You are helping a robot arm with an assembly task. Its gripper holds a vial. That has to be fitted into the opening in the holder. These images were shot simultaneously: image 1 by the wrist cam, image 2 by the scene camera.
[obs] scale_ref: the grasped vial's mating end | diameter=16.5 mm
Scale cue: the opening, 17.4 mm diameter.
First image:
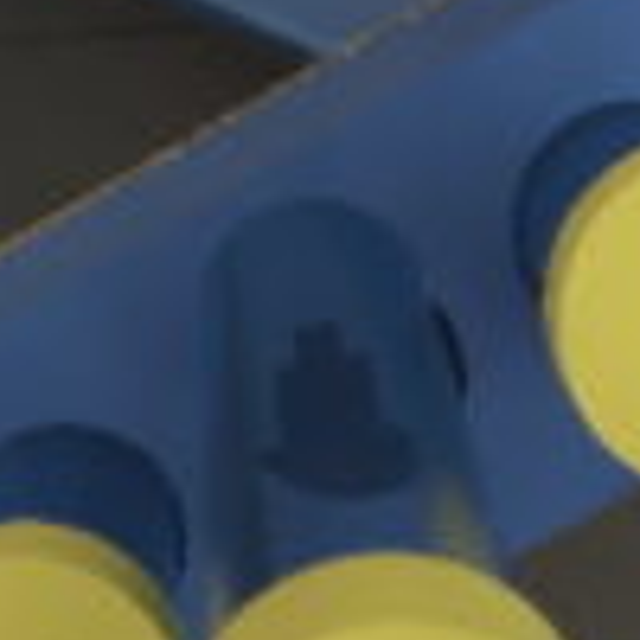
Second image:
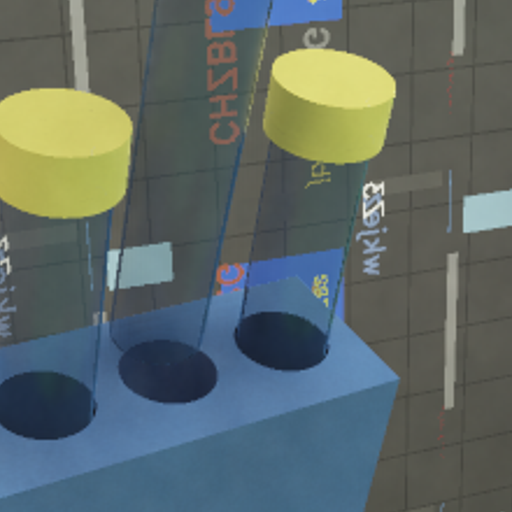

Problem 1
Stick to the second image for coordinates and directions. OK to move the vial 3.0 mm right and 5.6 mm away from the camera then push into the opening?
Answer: No. That move goes the wrong way. Tilt the vial's back end 6° away from the camera, pivoting on its tip. Move the vial 3.0 mm right and 5.6 mm toward the camera. Then slide it straight in.
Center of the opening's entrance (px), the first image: (347, 383)
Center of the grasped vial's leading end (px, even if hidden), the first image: (312, 309)
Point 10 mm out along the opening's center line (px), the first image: (351, 405)
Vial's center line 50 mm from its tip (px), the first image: (348, 524)
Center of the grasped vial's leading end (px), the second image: (155, 335)
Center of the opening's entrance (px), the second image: (168, 371)
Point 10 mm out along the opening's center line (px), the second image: (174, 325)
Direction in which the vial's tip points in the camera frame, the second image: [-0.15, 0.71, 0.68]
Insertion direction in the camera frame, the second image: [-0.12, 0.79, 0.60]
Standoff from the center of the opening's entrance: 3.1 mm
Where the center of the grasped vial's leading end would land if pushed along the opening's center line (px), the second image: (153, 349)
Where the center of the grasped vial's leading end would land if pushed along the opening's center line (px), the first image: (311, 303)
